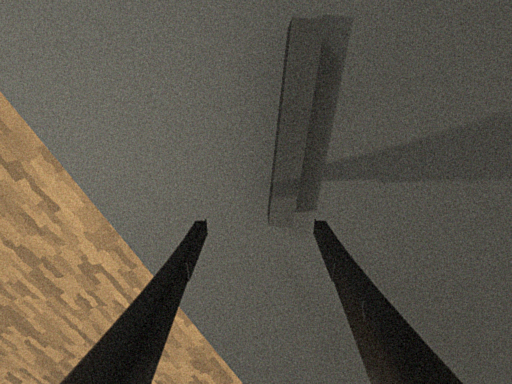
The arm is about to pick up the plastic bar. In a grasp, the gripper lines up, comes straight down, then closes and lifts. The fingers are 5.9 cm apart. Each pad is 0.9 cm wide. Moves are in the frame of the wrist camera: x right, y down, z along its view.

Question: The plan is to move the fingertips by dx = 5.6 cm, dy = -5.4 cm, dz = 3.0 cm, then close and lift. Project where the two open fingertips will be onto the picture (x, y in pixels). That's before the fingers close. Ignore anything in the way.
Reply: [297, 141] and [384, 141]

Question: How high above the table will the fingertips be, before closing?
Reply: 1.5 cm

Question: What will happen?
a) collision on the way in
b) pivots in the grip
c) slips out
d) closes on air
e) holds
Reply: a

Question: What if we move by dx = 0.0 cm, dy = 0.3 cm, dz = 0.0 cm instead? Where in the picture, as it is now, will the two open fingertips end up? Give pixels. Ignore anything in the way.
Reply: [207, 231] and [313, 231]

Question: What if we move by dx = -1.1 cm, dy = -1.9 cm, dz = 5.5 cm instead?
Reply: [207, 192] and [282, 191]

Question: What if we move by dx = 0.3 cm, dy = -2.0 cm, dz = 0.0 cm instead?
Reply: [213, 190] and [319, 190]

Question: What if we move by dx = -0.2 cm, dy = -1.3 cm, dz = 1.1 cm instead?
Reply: [207, 202] and [305, 202]
